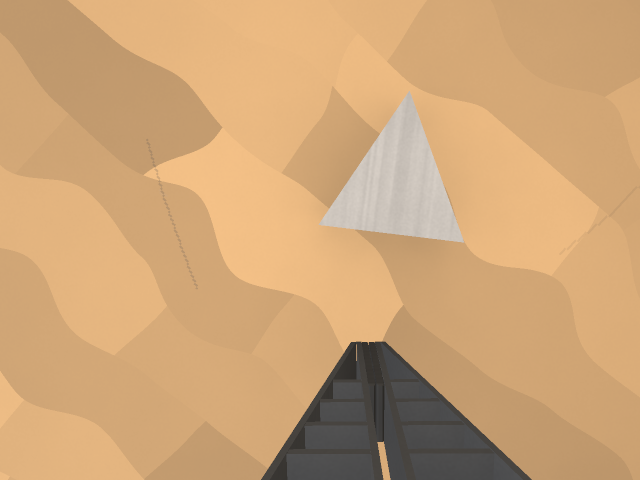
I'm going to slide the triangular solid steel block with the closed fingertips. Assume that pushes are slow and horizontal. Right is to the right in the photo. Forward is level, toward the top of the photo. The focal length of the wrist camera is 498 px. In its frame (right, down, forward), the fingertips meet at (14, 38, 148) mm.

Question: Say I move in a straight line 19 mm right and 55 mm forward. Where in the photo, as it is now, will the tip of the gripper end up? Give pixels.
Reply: (433, 179)

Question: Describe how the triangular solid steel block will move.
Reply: It slides, and turns counterclockwise by about 40° (seen from above).
